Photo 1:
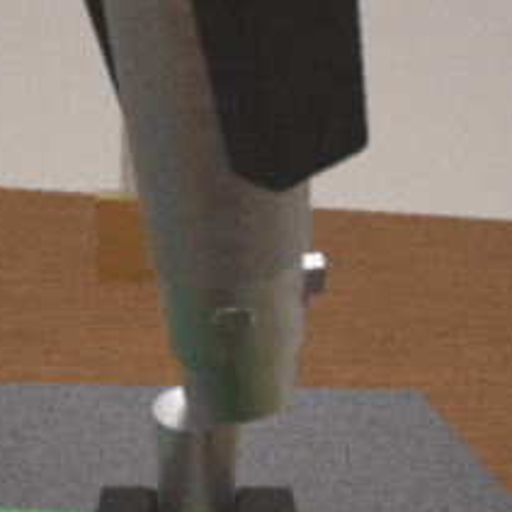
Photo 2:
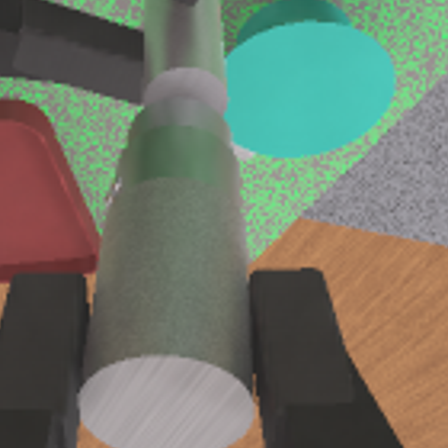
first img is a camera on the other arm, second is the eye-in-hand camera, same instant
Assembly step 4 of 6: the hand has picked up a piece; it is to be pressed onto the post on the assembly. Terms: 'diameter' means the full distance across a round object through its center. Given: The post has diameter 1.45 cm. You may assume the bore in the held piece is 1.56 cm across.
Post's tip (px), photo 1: (196, 407)
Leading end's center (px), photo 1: (238, 389)
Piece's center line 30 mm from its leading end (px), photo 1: (224, 200)
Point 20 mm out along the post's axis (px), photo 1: (196, 287)
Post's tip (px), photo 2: (185, 101)
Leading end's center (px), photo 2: (179, 142)
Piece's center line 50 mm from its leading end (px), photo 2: (167, 371)
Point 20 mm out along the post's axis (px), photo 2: (188, 189)
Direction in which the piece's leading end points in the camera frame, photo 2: [0.03, -0.71, 0.71]
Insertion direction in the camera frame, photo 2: [-0.03, -0.80, 0.59]
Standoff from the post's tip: 2.3 mm
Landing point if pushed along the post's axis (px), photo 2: (179, 133)
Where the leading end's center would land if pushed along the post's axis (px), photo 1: (237, 401)
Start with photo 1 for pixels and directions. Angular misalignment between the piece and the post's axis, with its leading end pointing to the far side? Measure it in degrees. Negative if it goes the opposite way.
6.5
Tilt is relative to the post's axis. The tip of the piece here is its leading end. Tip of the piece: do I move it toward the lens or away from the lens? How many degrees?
Toward the lens, 6.5°
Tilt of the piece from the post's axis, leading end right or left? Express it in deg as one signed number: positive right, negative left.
6.2
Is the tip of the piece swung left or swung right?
It's swung right.
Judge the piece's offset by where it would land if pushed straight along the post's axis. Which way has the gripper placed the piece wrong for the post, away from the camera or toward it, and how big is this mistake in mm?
Away from the camera, 2.3 mm.
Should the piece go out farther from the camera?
No
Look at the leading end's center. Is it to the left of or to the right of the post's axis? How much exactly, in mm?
Right, 6.9 mm
